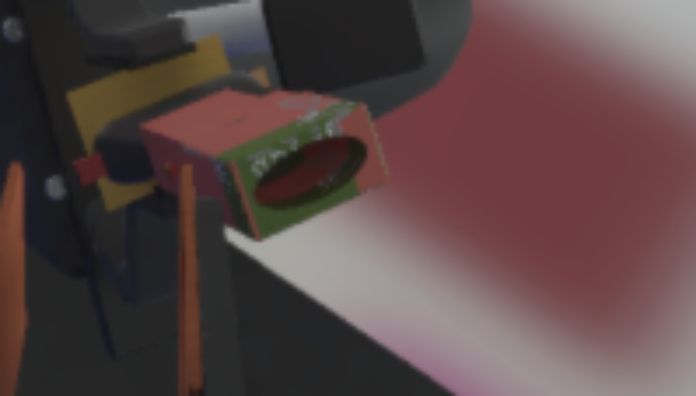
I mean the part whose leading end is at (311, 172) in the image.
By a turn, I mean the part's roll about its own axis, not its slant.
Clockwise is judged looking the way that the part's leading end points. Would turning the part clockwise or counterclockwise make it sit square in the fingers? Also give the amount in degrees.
Counterclockwise, 5°
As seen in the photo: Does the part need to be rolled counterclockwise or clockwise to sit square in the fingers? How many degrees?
Clockwise, 5°
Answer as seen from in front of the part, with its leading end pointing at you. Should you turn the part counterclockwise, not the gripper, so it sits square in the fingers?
No
